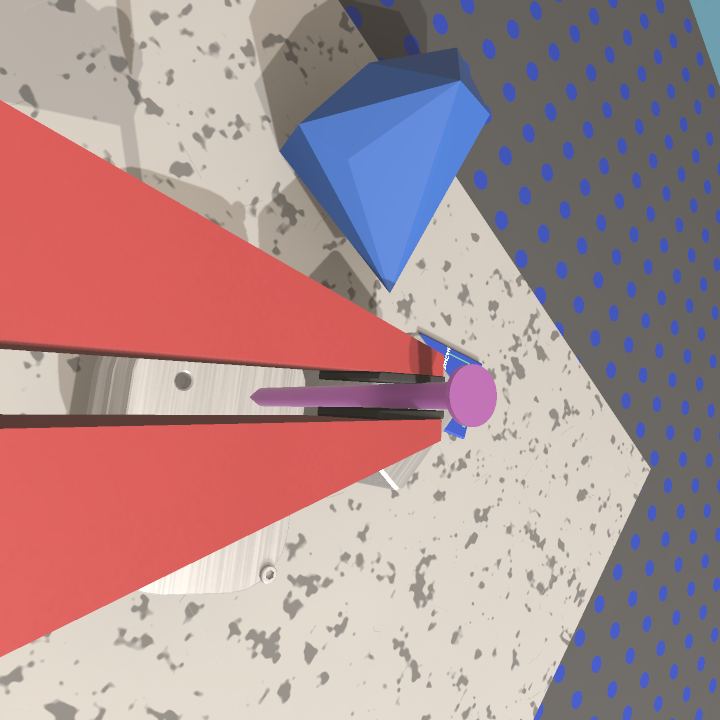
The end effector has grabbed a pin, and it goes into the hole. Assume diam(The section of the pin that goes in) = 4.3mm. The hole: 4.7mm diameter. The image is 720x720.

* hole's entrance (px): (183, 380)
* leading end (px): (251, 397)
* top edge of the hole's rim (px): (184, 371)
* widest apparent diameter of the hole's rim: 17 px
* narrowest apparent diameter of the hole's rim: 16 px
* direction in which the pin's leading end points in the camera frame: [-0.54, 0.05, 0.84]
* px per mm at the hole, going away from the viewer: 3.5
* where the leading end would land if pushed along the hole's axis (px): (194, 393)
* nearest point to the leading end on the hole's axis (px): (239, 382)
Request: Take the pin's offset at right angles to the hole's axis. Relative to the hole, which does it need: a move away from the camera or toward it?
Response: toward
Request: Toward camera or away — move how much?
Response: 3.3 mm toward the camera.
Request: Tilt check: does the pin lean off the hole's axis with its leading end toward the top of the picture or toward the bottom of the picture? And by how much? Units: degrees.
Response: 2° down
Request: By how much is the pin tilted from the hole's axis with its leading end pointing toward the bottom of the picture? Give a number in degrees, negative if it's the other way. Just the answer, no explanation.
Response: 2
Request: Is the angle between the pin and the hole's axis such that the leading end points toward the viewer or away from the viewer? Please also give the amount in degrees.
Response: 5° away
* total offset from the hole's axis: 4.8 mm
